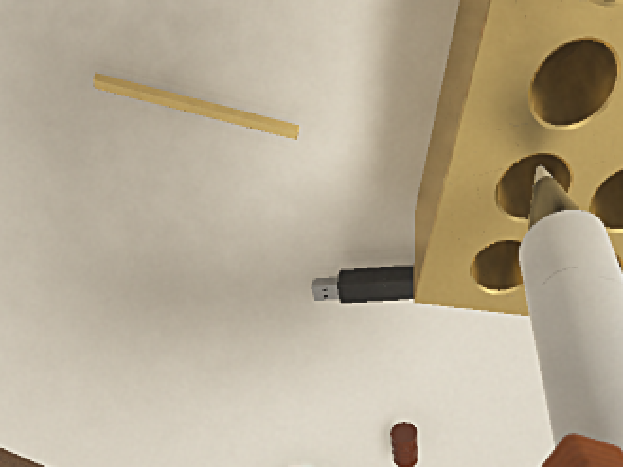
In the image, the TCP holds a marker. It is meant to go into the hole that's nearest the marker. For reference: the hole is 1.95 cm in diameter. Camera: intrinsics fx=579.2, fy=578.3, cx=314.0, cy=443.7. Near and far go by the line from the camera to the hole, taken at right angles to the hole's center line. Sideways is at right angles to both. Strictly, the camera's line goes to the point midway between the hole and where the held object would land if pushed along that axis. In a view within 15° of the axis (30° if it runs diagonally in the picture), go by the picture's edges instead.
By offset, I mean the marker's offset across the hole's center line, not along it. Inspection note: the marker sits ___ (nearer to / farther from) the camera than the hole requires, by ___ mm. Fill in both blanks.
Nearer to, 5.5 mm

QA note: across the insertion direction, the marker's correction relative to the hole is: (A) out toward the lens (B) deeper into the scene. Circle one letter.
B

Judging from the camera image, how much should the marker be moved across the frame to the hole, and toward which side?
2.5 mm toward the left

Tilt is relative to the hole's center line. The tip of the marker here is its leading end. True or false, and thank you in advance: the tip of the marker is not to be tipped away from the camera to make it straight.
True

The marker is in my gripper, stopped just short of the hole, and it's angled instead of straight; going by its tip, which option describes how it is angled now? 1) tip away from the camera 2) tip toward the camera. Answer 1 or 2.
1

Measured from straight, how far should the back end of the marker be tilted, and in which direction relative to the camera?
3.3°, away from the camera
